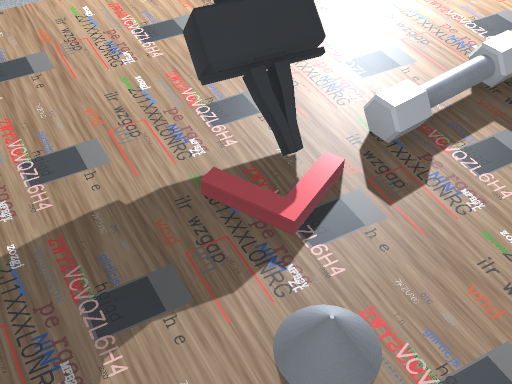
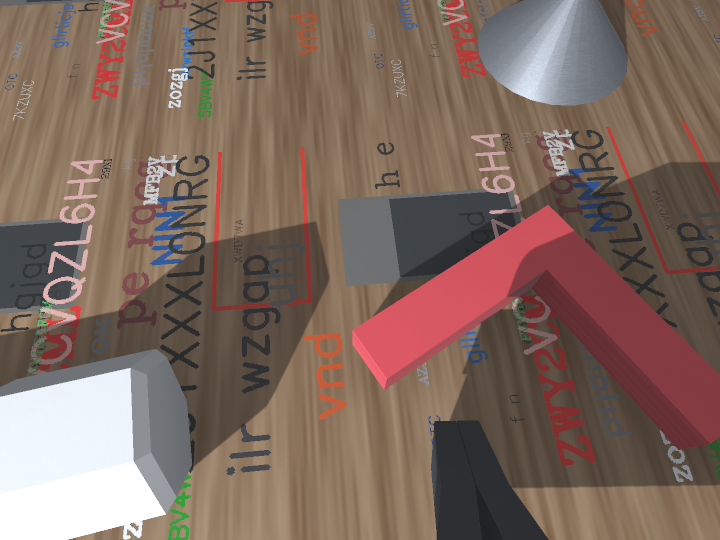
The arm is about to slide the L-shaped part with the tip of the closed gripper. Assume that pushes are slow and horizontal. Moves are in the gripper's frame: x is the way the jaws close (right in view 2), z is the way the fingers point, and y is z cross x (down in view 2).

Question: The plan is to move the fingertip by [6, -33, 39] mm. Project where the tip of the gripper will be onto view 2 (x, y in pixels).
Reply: [455, 290]

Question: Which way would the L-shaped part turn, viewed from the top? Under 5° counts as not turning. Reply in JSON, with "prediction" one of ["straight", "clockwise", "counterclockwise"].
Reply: {"prediction": "clockwise"}
